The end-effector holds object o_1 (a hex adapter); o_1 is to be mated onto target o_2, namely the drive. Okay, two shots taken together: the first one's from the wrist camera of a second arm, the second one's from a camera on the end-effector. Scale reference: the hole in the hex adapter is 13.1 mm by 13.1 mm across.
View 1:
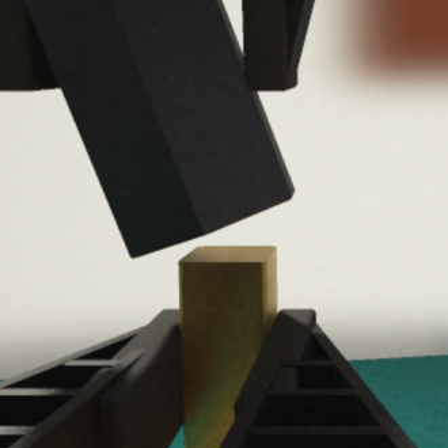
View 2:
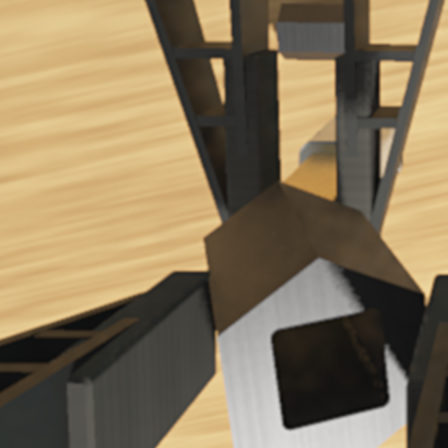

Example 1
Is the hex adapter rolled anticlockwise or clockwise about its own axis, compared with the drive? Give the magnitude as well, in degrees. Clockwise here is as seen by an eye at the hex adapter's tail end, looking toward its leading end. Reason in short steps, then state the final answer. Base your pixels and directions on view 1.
Across its leading end, its midline runs from (142, 252) to (294, 195)
Matched to the drive, that would run from (144, 251) to (294, 195)
So it's rolled about 5° anticlockwise
Final answer: 5° anticlockwise
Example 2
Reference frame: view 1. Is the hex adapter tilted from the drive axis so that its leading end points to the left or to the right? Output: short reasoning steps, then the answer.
Leading end at (219, 223)
30 mm back along its center line: (143, 34)
If it were straight, that would be at (214, 21)
The difference has a component of 71.5 px to the left
At about 7.04 px/mm, that's 71.5 / 7.04 = 10.2 mm
Its tail end leans asin(10.2 / 30) = 20° that way, so its leading end points to the right
Final answer: right
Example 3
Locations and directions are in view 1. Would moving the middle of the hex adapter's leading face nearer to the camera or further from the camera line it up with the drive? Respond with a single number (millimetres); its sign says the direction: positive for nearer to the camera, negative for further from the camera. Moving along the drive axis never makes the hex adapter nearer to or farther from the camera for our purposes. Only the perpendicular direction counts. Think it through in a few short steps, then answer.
View 1: leading end at (219, 223), drive at (229, 253)
View 2: leading end at (289, 265), drive at (285, 253)
Let g be the gap along the axis, d the offset away from view 1's camera, and s the offset to the right in view 1
s ≈ -1.5 mm
In view 1 it looks 4.6 mm out along the axis: 0.98 g + 0.19 d = 4.6
In view 2 it looks 1.6 mm across the axis (right is positive): 0.75 d - 0.67 s = 1.6
Solving: g = 4.5 mm, d = 0.8 mm
Final answer: 0.8
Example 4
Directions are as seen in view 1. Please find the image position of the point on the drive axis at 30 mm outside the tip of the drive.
(225, 52)
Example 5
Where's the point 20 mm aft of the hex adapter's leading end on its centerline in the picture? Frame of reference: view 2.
(308, 311)
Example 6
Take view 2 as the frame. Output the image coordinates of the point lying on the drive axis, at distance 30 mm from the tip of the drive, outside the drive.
(231, 326)
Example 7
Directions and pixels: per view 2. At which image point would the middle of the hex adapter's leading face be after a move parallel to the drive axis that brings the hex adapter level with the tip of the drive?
(295, 256)
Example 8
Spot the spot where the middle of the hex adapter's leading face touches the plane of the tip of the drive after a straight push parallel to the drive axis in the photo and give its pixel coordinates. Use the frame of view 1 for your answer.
(219, 253)
